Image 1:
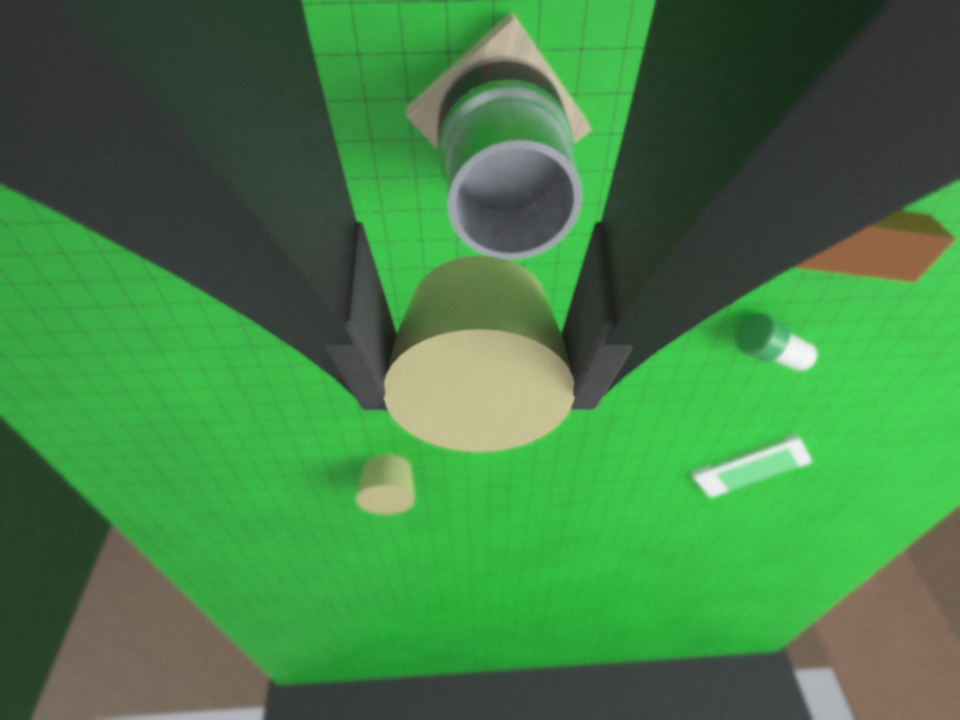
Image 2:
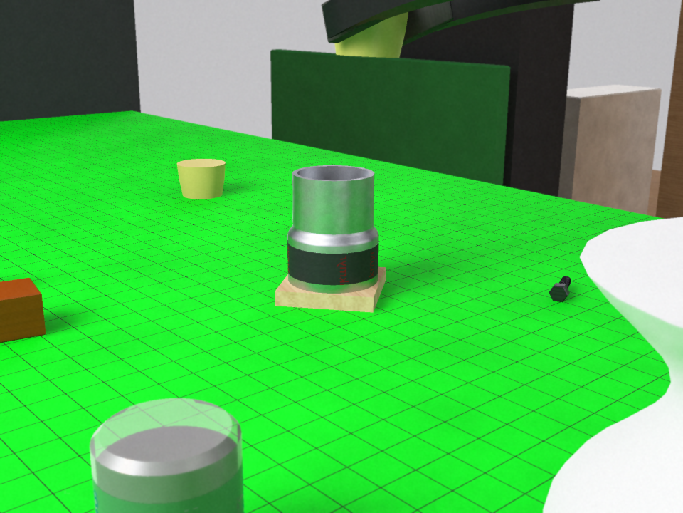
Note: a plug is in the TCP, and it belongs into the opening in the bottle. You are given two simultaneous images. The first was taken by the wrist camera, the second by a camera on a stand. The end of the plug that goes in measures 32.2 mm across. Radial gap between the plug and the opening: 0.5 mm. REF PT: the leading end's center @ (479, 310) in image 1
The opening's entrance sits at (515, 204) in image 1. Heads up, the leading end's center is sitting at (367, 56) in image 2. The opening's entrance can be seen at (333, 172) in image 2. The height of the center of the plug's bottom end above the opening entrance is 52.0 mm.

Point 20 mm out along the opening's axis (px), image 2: (333, 129)
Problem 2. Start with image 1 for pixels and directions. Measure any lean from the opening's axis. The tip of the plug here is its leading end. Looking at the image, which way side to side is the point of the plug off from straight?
Right
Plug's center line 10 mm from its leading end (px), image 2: (368, 32)
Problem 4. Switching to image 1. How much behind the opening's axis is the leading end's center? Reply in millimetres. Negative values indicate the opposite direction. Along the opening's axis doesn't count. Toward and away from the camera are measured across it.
-9
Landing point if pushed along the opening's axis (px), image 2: (365, 171)
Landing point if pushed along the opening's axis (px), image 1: (468, 180)
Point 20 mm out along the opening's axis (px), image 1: (522, 247)
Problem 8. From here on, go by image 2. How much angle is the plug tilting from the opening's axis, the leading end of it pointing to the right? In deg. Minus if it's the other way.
-2
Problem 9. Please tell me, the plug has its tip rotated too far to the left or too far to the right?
Too far to the left.
